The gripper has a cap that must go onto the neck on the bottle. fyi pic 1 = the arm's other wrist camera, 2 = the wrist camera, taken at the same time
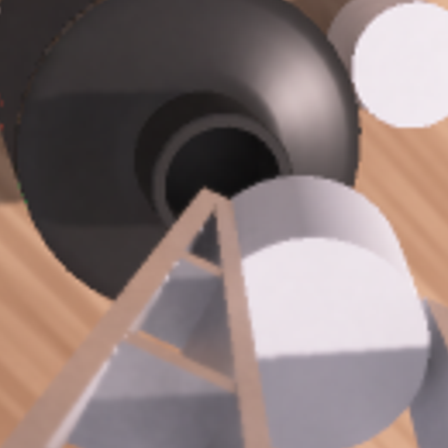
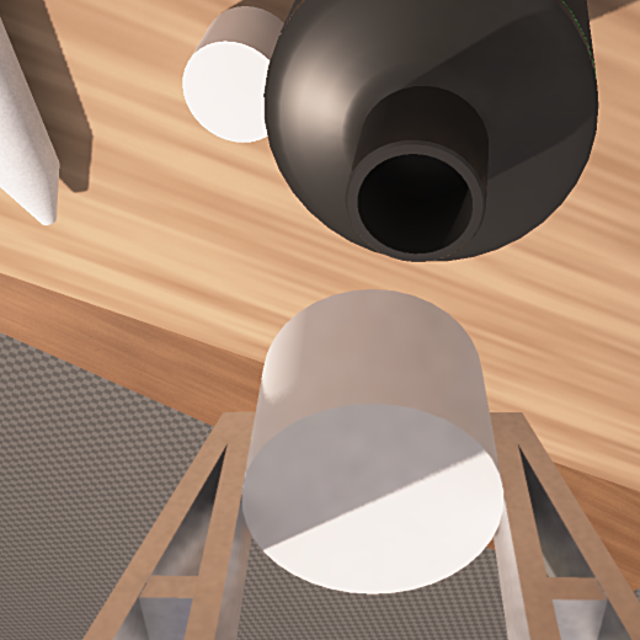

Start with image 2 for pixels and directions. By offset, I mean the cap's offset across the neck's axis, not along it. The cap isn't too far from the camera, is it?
No, it isn't.

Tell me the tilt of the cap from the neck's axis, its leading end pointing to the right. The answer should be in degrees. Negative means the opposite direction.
-6

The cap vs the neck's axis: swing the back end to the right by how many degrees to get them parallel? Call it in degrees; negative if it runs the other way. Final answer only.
-6

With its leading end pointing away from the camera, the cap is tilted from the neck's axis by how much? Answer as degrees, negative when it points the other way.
10

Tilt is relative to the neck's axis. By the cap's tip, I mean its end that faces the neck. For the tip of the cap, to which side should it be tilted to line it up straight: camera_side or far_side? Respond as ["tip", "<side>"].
["tip", "camera_side"]
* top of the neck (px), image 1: (223, 184)
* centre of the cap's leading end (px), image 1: (297, 275)
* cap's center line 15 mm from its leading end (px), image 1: (308, 329)
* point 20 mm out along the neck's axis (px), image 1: (255, 224)
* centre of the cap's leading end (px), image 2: (372, 383)
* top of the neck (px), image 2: (414, 206)
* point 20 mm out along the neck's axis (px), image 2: (401, 295)
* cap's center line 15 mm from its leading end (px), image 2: (372, 473)
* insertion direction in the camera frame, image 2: [0.13, -0.72, 0.68]
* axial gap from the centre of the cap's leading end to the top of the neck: 36.9 mm
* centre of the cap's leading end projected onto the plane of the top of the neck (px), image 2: (403, 200)
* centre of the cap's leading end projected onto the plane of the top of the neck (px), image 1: (230, 194)

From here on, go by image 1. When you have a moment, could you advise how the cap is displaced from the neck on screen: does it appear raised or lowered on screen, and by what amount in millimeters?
Lowered, 1.4 mm

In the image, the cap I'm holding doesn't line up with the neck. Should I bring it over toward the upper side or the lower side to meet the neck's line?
upper

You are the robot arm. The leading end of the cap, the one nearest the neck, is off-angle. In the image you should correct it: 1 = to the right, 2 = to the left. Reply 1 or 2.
2

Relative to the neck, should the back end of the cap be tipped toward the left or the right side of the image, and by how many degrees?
Toward the right side, 10 degrees
